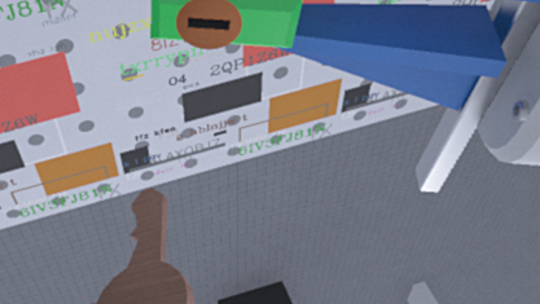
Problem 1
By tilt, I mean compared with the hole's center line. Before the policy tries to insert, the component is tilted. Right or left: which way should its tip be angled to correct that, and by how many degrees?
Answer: Right, 3 degrees
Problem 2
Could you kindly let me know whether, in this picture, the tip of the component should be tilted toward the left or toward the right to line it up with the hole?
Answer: The tip should be tilted toward the right.
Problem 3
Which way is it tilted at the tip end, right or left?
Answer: left
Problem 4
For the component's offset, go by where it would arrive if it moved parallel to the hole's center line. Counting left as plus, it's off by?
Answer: 9.7 mm
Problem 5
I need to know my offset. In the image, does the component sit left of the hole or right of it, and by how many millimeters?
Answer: Left of it, 9.7 mm
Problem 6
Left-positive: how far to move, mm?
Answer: -9.7 mm
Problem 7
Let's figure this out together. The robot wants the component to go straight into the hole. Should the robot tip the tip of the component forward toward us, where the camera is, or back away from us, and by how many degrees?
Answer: Forward toward us, 2 degrees.
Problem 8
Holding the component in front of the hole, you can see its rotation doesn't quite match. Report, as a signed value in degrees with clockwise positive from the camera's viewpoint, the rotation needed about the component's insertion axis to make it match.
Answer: +30 degrees
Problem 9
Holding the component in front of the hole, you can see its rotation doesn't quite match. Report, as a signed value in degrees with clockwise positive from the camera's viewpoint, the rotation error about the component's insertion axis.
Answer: -30 degrees
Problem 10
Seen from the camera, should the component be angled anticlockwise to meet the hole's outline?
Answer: No
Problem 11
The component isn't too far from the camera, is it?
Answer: Yes, it is.
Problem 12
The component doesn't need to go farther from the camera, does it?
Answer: No, it doesn't.
